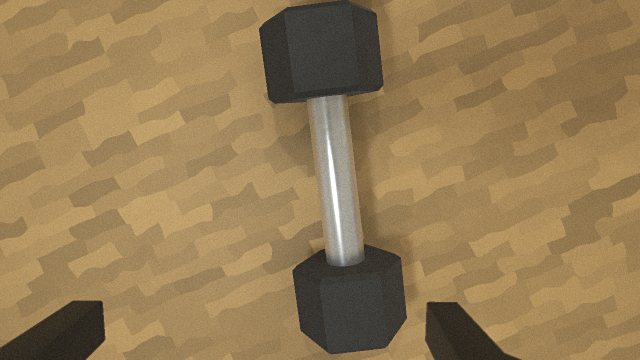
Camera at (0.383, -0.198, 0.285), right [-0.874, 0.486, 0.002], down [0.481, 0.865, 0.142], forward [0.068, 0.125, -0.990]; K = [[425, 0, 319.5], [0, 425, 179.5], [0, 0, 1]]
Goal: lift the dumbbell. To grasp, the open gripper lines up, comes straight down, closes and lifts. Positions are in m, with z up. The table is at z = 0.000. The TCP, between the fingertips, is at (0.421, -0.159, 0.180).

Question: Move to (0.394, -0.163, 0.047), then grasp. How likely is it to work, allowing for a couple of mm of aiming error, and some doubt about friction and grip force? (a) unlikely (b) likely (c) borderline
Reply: a
